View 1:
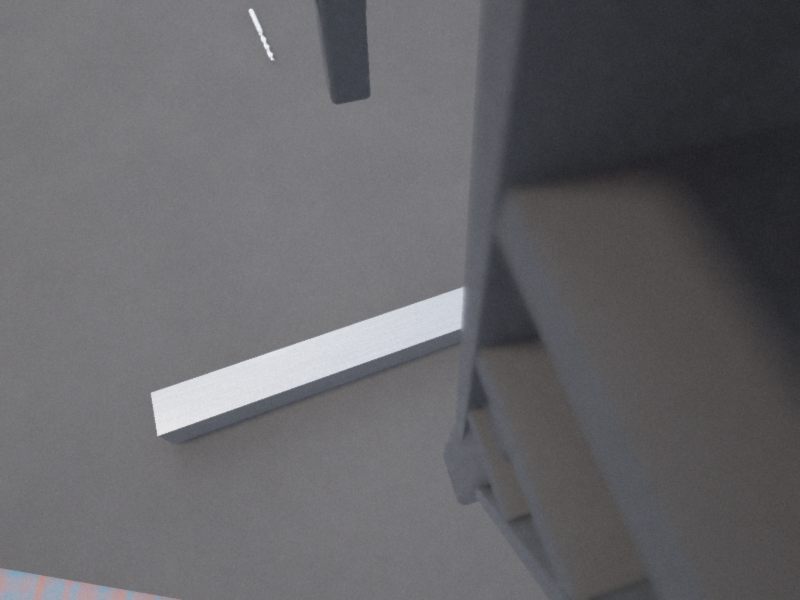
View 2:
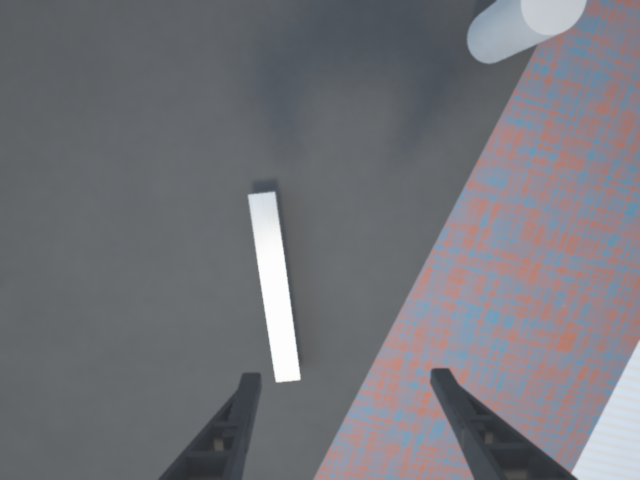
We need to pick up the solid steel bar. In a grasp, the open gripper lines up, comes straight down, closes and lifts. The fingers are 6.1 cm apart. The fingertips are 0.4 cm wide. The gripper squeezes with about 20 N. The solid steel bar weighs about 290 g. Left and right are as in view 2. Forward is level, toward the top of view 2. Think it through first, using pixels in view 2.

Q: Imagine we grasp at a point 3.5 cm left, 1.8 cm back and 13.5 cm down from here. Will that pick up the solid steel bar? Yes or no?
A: Open fingertips: (238, 289) and (323, 287)
Their height above the table: 0.7 cm
Way in: clear.
The fingers overlap it by 0.8 cm from their tips.
Width at the pads: 1.7 cm
Once gripped, the pads press on it about 5° from head-on.
Weight: about 290 g
Center of mass: (276, 289), 0.1 cm horizontally from the middle of where it's gripped
The pads can hold that.
Answer: Yes
